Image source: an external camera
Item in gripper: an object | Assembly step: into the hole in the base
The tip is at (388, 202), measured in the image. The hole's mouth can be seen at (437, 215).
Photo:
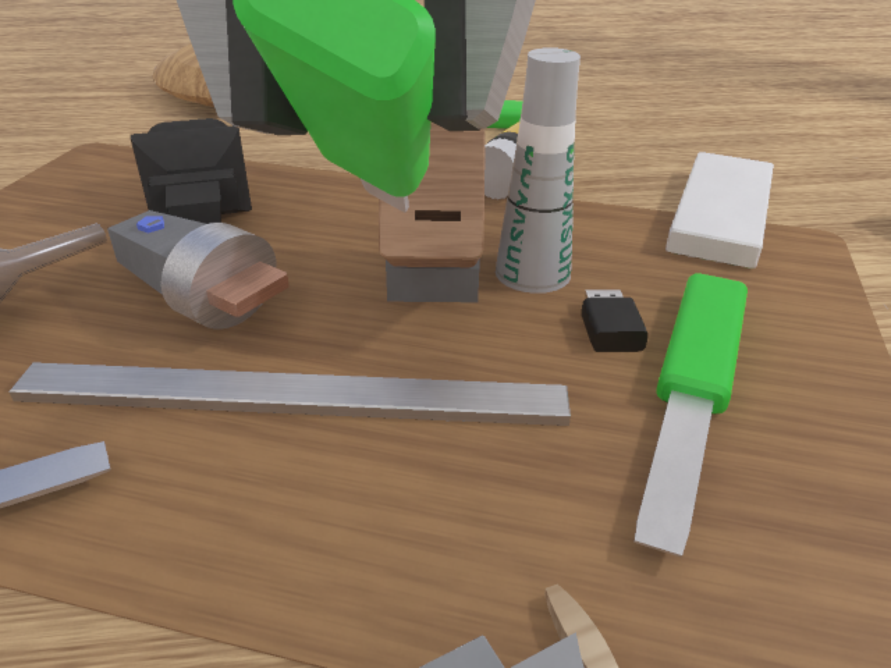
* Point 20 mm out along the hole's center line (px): (437, 206)
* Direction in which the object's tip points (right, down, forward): [-0.04, -0.04, 1.00]
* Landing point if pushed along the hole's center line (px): (392, 212)
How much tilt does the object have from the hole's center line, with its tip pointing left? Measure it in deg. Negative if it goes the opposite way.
2
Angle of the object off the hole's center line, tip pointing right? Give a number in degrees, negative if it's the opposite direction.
-2
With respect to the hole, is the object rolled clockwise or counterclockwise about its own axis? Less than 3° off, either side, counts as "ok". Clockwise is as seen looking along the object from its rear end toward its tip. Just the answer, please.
Clockwise
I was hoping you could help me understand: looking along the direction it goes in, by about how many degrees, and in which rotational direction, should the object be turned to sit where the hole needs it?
28° counterclockwise
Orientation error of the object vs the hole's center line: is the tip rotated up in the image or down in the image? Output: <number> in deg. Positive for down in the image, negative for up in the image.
0
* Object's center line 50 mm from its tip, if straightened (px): (372, 168)
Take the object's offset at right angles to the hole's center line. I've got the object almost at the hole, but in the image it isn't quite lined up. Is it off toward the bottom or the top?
top
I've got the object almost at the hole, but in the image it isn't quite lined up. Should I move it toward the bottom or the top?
bottom
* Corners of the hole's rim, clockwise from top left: (414, 210), (460, 210), (460, 221), (414, 220)
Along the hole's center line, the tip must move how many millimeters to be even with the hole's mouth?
Hard to tell from nearly end-on: probably 15 to 41 mm. A look from the side would settle it.
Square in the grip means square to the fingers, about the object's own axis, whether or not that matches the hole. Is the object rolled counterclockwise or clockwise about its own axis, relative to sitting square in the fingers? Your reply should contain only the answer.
Clockwise
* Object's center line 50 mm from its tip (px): (378, 169)
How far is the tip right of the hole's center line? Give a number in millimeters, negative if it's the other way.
-15.0
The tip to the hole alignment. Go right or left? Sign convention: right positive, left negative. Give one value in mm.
15.0
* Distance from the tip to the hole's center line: 15.0 mm
